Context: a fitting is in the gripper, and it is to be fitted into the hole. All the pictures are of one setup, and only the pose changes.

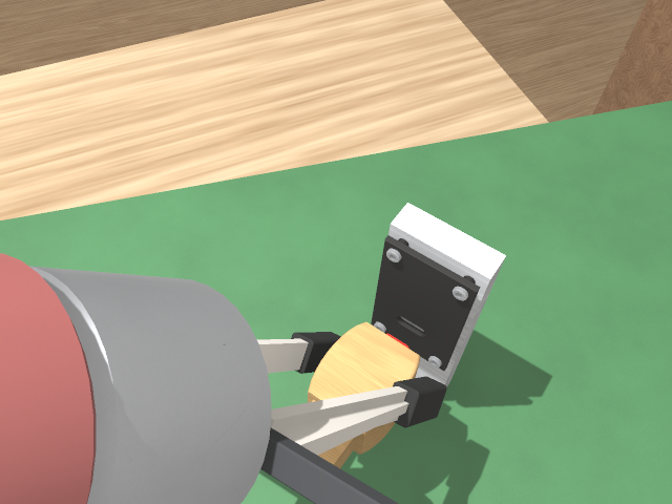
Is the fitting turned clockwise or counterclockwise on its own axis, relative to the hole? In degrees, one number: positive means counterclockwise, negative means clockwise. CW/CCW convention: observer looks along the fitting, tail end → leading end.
1.2
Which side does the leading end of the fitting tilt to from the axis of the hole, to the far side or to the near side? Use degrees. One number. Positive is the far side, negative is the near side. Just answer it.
1.9
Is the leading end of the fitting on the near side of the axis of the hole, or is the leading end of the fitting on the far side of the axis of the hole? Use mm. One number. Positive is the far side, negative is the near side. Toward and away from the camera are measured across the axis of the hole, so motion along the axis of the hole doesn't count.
-2.9
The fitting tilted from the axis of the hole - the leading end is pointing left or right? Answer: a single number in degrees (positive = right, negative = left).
1.7
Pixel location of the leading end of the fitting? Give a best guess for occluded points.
[397, 341]

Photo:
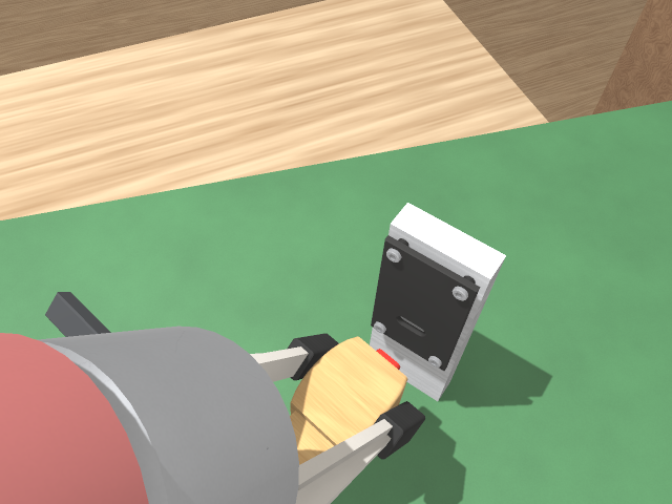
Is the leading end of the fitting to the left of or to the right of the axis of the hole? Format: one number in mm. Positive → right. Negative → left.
0.6
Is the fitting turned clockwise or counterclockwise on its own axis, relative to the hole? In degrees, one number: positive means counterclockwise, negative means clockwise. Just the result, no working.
-0.9
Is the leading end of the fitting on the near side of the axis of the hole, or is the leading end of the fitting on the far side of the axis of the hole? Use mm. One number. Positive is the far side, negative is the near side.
-0.7
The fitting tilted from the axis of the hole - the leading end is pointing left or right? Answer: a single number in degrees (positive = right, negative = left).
7.6
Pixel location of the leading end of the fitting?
[389, 358]
